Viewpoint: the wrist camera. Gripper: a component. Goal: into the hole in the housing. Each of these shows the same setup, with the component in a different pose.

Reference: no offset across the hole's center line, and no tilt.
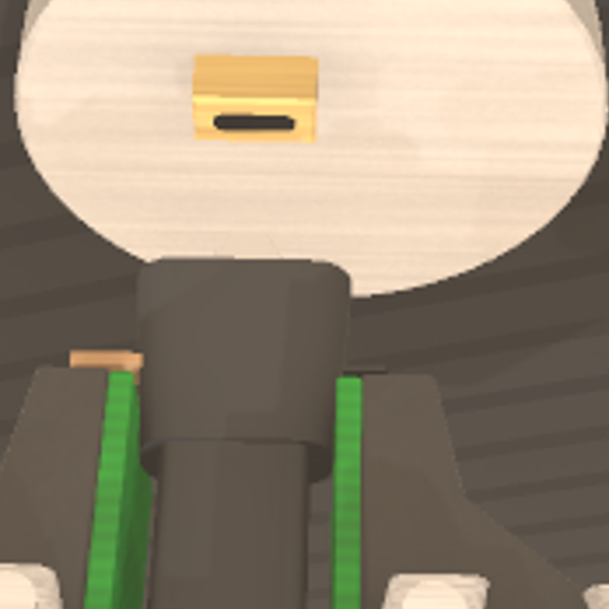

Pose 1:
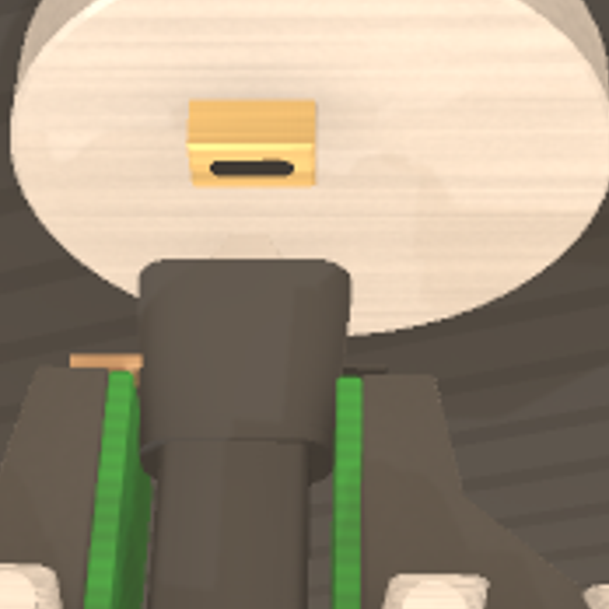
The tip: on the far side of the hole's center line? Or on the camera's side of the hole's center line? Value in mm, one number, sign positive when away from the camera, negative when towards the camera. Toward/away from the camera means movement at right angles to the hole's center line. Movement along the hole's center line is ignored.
0.0
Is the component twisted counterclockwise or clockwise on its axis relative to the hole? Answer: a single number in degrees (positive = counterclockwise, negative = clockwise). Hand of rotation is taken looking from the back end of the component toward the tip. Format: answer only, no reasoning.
0
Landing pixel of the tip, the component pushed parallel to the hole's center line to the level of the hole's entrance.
(252, 168)

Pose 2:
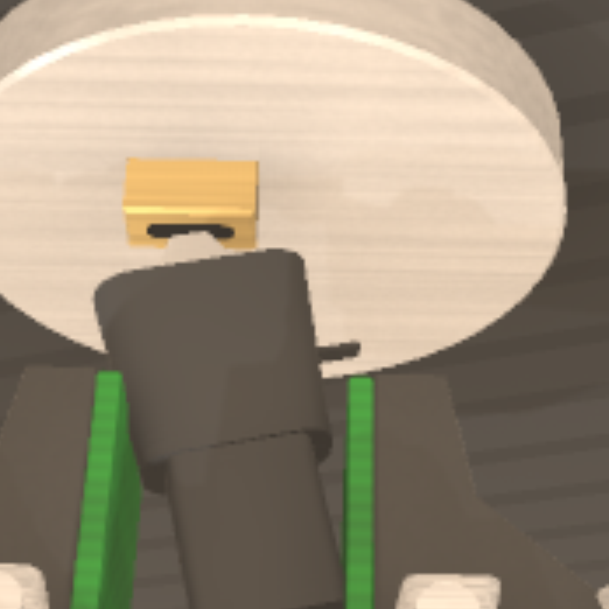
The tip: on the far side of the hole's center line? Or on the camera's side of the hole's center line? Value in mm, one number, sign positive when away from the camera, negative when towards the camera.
0.0
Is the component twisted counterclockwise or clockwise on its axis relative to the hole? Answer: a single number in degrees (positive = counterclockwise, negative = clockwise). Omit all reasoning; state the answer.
-2
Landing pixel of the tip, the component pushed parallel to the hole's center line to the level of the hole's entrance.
(189, 231)

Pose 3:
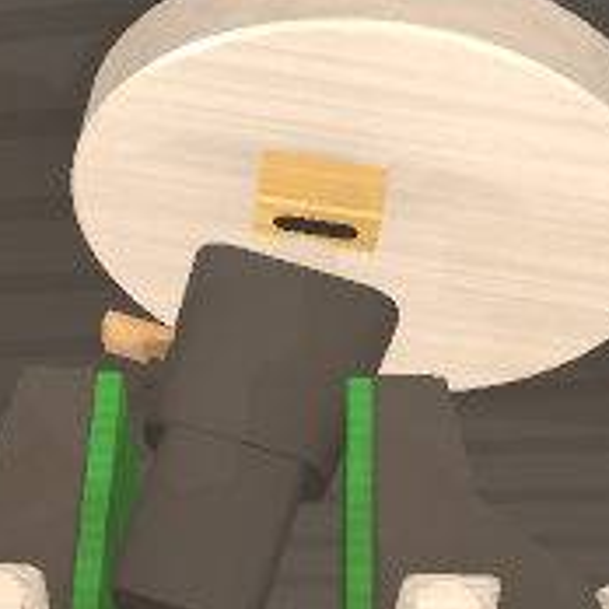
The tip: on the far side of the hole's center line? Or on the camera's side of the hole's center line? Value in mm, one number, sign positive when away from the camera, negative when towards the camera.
-3.0
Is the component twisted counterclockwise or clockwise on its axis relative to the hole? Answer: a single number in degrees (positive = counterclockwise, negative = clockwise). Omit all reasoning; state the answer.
0
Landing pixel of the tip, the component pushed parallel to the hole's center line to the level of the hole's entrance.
(319, 207)

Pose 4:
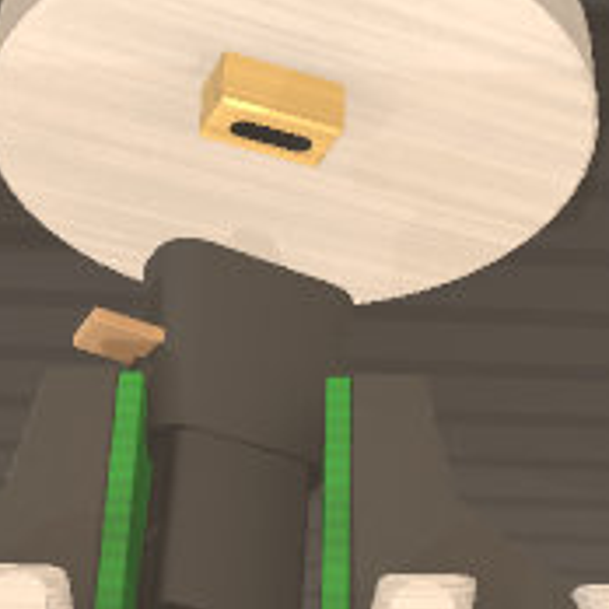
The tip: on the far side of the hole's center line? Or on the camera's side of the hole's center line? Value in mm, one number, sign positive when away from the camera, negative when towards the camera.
3.5
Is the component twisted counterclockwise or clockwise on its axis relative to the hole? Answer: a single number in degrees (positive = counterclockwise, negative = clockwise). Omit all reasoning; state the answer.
-4
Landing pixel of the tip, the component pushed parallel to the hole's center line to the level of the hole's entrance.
(257, 159)

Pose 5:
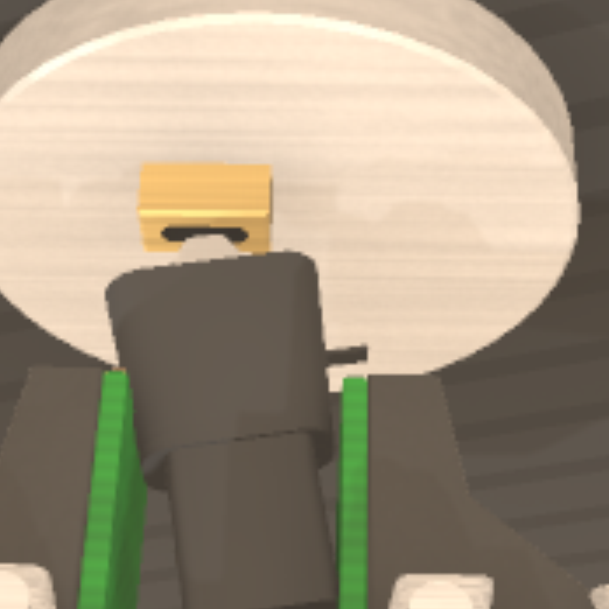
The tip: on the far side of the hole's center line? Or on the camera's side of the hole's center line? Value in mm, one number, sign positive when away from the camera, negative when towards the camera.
0.0
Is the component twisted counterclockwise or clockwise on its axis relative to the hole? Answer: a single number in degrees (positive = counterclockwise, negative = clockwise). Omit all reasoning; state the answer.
-1
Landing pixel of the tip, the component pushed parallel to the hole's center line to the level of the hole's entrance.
(204, 234)

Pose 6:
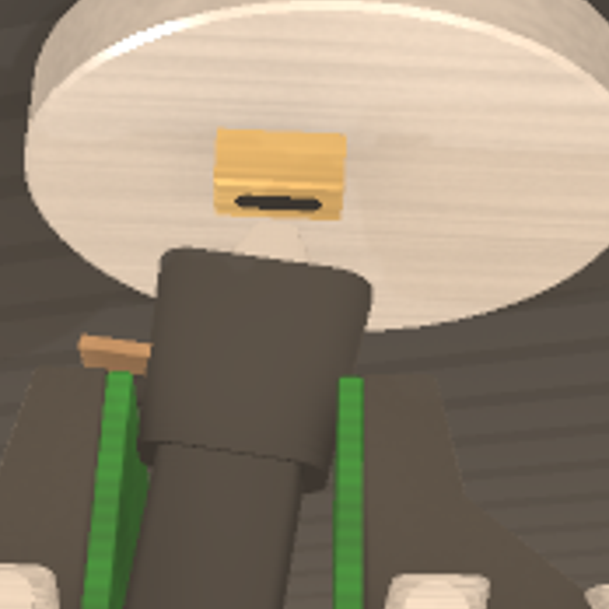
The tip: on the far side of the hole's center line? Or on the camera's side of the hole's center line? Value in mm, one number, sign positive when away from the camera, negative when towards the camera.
-2.0
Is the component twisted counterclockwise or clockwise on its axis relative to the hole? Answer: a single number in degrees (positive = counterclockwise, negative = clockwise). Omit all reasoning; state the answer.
2
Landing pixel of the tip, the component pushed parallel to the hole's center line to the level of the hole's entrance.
(278, 191)
